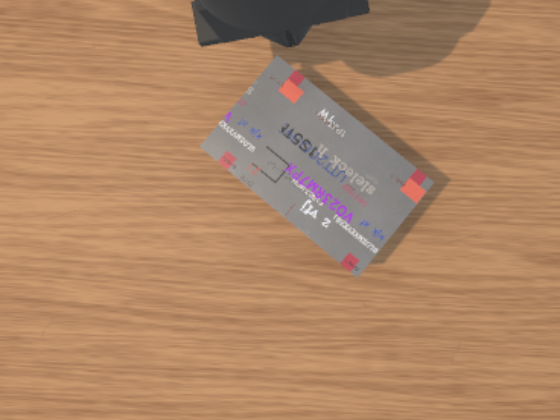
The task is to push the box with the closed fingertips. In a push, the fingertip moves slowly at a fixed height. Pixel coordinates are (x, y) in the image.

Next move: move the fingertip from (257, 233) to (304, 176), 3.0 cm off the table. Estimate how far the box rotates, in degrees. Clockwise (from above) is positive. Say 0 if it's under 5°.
0
